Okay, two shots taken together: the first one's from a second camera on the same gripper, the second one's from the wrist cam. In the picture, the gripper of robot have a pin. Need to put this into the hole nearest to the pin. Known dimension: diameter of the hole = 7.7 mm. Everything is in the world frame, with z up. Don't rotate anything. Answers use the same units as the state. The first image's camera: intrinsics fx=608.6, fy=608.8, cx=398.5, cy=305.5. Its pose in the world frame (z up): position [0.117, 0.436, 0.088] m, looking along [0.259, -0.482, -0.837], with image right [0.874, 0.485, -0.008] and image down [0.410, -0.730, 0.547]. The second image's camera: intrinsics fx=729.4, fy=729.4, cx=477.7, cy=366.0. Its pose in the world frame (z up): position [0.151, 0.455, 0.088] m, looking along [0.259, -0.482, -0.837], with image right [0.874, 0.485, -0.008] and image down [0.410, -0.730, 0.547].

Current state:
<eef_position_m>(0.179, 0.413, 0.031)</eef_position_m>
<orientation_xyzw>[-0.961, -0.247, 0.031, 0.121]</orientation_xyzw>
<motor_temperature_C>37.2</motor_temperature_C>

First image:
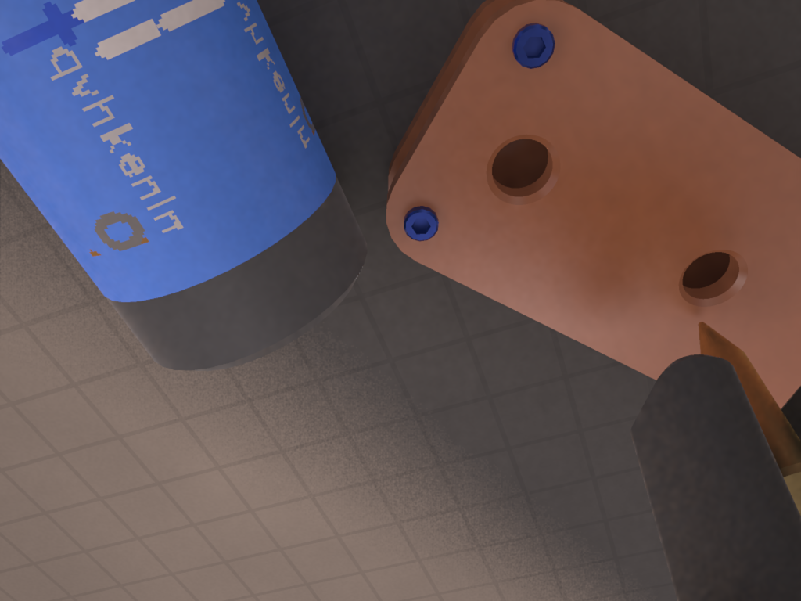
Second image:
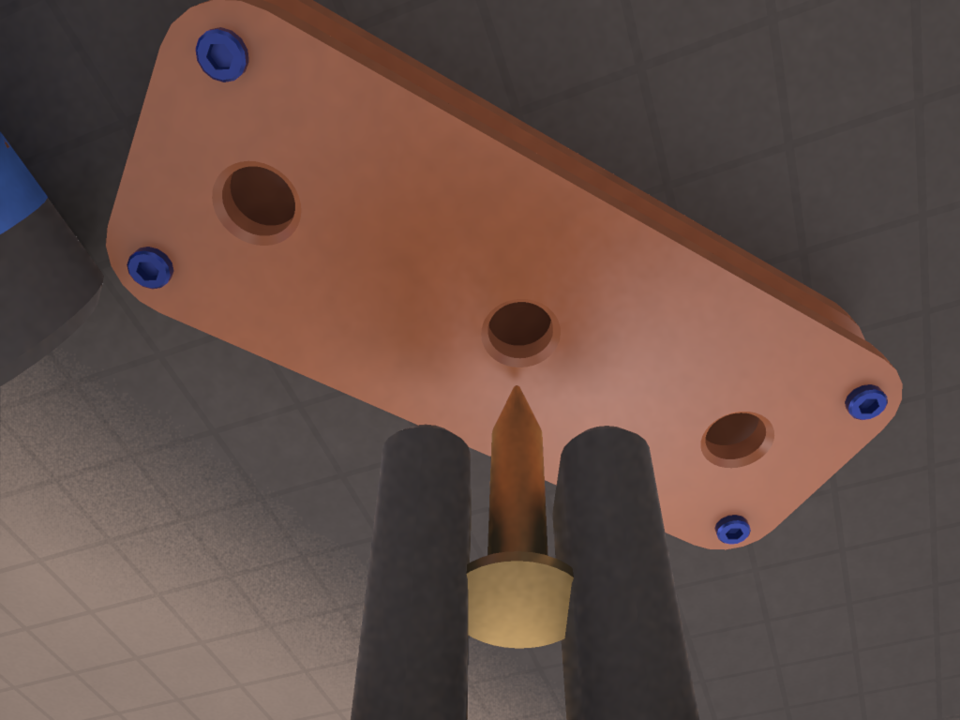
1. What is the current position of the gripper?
(0.179, 0.413, 0.031)
